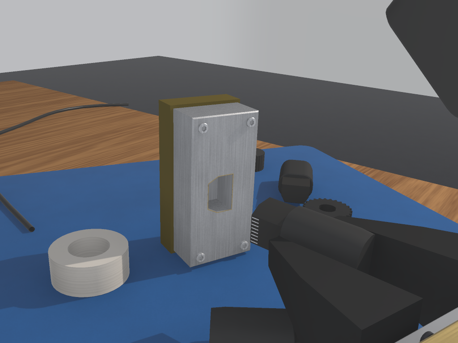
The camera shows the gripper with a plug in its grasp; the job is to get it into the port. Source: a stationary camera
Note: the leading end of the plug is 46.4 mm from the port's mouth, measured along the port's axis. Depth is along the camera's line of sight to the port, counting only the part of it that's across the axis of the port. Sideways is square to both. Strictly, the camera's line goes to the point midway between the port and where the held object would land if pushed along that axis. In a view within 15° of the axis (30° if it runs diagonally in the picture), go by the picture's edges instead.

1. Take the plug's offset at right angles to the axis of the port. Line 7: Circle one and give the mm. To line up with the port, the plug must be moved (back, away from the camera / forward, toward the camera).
Back, away from the camera, 9.6 mm
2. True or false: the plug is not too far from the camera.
True
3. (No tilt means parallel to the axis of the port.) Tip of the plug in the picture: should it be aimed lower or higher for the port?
higher
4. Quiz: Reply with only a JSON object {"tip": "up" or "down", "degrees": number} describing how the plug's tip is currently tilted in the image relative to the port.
{"tip": "down", "degrees": 12}
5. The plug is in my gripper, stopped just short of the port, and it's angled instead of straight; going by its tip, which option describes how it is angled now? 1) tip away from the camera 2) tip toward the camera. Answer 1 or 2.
2
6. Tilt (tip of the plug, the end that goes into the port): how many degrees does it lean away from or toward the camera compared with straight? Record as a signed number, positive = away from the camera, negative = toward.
-18°
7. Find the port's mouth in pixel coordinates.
(220, 194)
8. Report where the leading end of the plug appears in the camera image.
(259, 222)
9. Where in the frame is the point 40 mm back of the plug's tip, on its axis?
(342, 255)
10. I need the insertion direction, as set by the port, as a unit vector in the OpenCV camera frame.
[-0.52, -0.32, 0.79]
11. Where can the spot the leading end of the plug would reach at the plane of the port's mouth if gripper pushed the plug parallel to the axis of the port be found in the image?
(208, 186)
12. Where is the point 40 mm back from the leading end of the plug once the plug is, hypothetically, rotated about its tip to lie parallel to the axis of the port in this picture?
(320, 264)
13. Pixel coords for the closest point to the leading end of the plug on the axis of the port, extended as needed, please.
(272, 230)
